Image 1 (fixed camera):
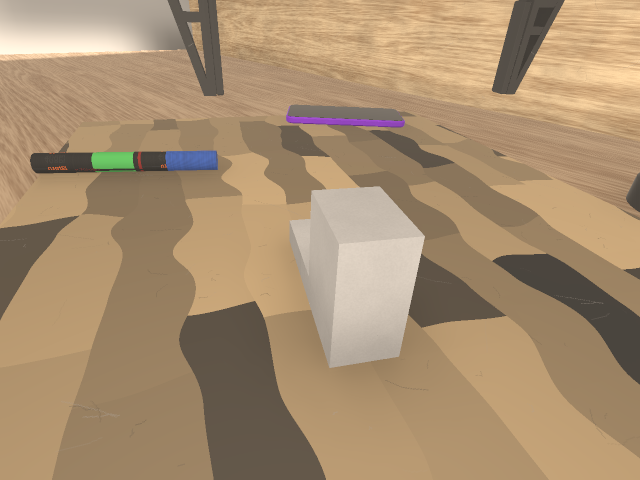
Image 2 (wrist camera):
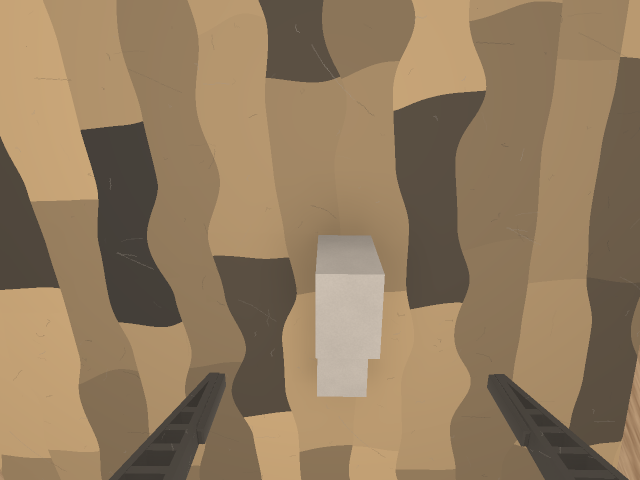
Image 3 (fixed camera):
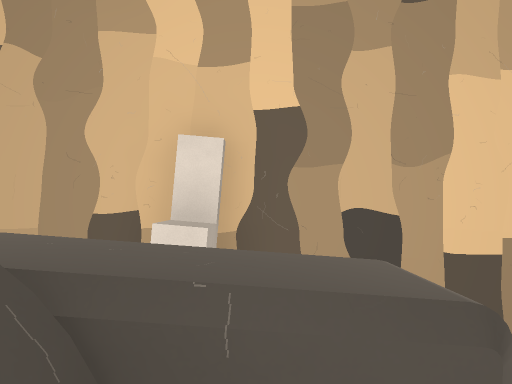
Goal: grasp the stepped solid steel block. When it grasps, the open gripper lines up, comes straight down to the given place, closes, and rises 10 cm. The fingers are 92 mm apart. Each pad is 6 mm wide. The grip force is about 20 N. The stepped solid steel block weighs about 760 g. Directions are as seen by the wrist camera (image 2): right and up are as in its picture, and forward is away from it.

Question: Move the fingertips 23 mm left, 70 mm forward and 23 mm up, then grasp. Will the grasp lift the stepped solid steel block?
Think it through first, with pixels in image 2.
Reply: Open fingertips: (212, 289) and (387, 289)
Their height above the table: 26 mm
Way in: clear.
The fingers overlap it by 32 mm from their tips.
Width at the pads: 31 mm
Once gripped, the pads press on it about 10° from head-on.
Weight: about 760 g
Center of mass: (344, 307), 11 mm horizontally from the middle of where it's gripped
The pads can hold that.
Answer: Yes

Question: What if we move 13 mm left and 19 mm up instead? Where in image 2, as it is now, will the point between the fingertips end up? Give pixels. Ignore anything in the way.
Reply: (319, 325)

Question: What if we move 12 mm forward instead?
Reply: (353, 368)
